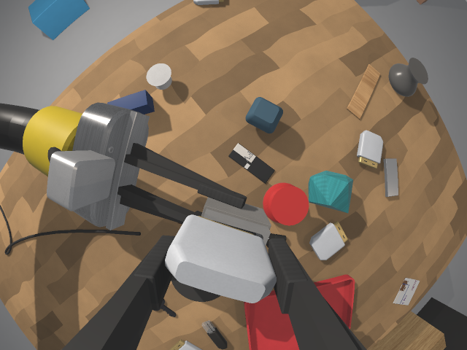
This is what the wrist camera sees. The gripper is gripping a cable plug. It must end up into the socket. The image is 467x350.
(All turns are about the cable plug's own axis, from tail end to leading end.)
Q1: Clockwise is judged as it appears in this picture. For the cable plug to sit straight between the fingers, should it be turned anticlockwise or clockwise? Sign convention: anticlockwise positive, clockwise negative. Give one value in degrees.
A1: 19
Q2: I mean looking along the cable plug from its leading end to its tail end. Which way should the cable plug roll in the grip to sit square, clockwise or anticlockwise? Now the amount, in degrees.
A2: 19° clockwise
